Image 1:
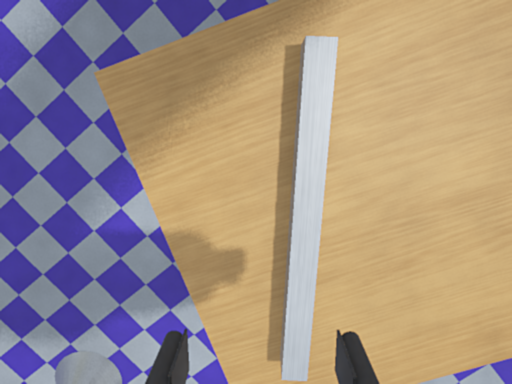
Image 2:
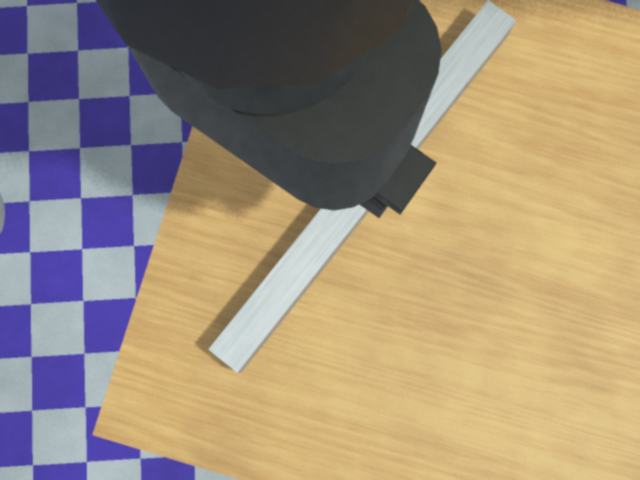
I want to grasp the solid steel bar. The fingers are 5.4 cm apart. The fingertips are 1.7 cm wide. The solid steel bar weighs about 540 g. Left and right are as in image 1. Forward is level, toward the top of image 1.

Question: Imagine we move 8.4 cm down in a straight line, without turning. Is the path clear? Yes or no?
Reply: No
